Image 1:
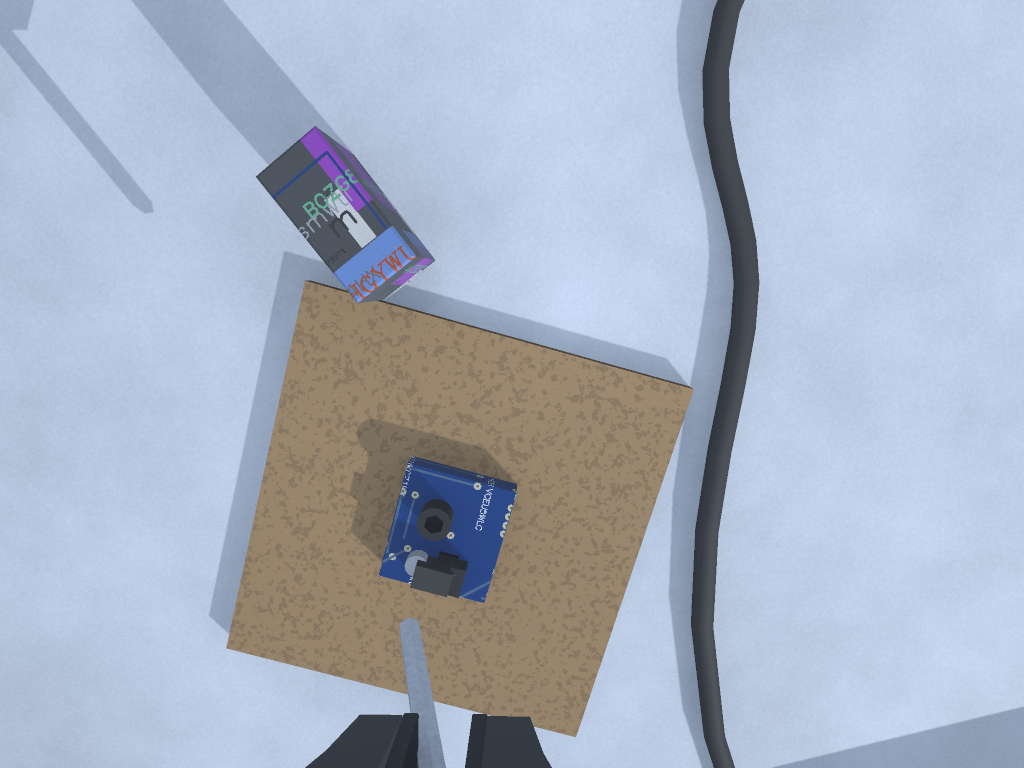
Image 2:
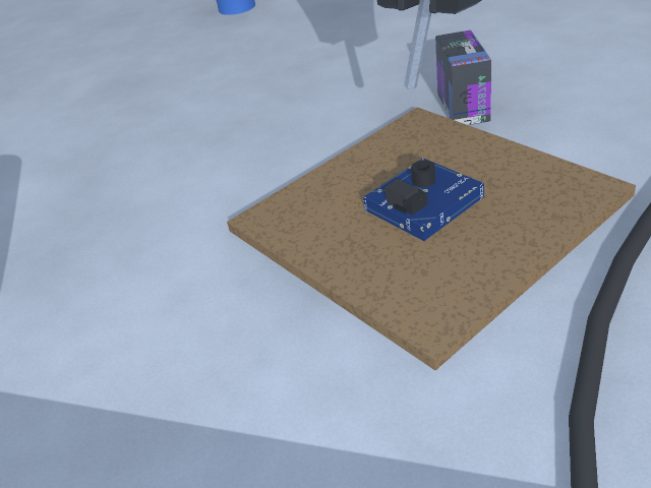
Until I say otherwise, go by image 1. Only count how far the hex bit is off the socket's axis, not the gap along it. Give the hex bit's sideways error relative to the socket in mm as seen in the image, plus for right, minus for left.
+2 mm
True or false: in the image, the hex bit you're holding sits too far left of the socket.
False
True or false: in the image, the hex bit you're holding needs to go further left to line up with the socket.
True
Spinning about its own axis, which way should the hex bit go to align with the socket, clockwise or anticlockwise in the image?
It should go clockwise.
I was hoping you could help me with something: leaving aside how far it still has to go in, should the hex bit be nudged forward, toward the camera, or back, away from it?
forward
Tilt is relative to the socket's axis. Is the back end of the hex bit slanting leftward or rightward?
It slants rightward.
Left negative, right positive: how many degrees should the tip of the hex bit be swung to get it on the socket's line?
17°
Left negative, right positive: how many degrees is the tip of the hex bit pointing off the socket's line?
-17°
